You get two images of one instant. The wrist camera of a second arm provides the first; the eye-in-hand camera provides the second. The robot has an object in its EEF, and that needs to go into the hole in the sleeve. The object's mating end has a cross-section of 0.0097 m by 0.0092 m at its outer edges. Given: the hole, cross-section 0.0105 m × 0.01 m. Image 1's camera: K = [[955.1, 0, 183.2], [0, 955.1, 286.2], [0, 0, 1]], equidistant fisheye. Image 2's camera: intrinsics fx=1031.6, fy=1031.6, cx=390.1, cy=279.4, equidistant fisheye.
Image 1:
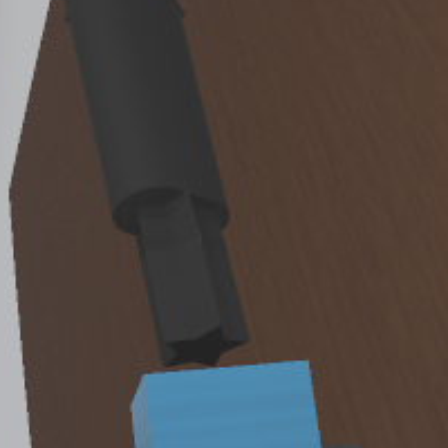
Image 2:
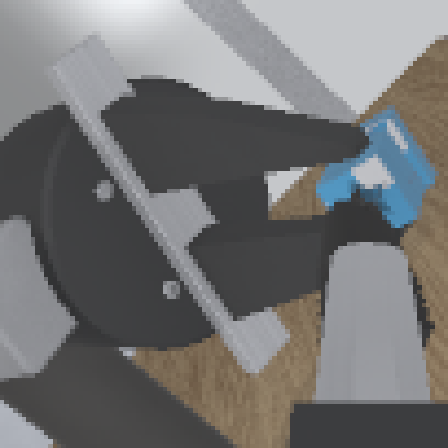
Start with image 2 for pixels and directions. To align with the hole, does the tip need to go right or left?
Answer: right

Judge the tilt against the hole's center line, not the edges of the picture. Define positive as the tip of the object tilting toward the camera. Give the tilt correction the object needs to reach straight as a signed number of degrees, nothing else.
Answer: 13

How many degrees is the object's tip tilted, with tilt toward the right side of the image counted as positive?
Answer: -7°
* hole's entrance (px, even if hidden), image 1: [214, 384]
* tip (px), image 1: [202, 349]
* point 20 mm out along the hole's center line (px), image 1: [191, 205]
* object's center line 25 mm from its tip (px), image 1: [159, 161]
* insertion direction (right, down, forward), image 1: [0.11, 0.95, -0.30]
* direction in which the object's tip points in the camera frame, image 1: [0.19, 0.84, -0.51]
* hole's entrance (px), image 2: [366, 203]
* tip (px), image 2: [355, 210]
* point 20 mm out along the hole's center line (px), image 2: [353, 244]
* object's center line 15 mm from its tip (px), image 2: [358, 228]
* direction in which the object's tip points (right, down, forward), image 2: [-0.07, -0.30, 0.95]
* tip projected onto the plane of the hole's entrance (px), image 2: [357, 203]
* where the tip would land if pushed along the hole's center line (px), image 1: [206, 381]

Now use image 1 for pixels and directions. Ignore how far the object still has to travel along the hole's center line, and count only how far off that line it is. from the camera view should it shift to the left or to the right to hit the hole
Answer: to the right

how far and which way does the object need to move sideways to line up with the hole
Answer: 1 mm right
